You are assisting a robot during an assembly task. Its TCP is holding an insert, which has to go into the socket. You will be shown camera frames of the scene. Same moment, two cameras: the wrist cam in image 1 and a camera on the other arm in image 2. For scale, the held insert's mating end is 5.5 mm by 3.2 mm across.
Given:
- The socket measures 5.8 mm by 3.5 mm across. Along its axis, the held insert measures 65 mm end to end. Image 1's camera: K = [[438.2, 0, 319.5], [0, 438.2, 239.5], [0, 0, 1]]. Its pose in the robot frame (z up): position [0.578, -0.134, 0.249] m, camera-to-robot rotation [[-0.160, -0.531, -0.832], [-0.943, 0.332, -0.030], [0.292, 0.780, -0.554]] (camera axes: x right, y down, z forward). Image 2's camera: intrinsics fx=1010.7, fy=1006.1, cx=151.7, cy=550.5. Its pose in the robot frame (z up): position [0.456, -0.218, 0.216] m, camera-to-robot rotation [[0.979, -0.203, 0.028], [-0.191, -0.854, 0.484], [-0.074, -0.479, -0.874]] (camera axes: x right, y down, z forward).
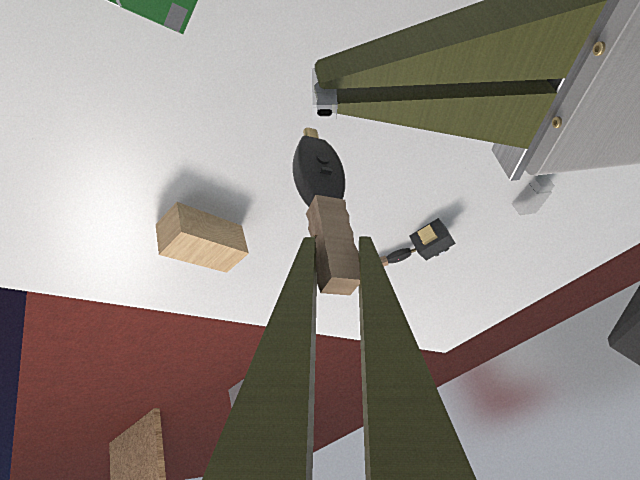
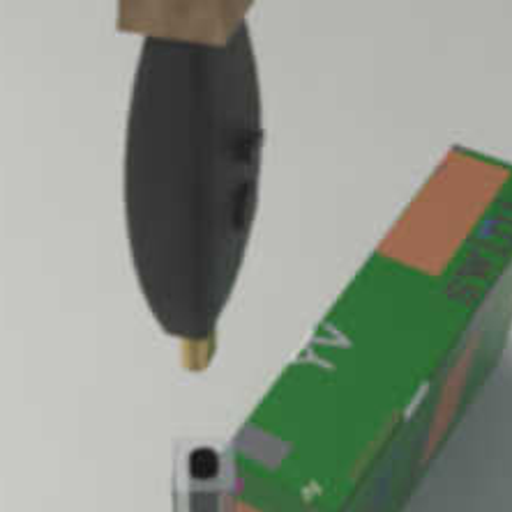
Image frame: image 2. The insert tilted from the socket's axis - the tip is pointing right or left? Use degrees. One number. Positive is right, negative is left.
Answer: 0
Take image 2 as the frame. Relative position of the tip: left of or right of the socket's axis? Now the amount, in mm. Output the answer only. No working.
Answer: 0.2 mm left
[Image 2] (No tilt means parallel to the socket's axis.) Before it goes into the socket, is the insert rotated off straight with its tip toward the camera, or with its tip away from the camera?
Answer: It's rotated with its tip away from the camera.
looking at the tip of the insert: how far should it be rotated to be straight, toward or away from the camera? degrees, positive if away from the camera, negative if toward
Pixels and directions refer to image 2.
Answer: -7°
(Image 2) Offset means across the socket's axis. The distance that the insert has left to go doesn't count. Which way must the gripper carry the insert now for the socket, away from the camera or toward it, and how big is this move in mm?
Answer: Toward the camera, 5.5 mm.
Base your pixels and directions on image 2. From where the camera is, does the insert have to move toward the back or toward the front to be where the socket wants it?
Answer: front
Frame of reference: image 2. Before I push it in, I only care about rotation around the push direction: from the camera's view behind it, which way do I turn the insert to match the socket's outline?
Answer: Counterclockwise
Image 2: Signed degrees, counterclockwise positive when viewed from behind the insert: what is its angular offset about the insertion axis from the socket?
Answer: -20
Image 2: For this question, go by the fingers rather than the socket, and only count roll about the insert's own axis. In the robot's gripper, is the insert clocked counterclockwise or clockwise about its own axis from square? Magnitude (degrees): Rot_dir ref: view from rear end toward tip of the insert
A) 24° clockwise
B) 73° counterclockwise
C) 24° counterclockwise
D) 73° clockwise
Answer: A
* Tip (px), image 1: (310, 131)
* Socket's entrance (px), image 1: (324, 112)
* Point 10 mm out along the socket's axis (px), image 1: (325, 130)
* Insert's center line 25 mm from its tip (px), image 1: (320, 181)
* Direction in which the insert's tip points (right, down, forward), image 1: [-0.14, -0.79, 0.59]
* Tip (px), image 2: (198, 356)
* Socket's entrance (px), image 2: (203, 463)
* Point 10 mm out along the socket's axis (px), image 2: (201, 390)
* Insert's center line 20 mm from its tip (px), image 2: (195, 190)
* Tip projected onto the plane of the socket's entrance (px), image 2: (200, 432)
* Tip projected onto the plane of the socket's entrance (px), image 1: (310, 113)
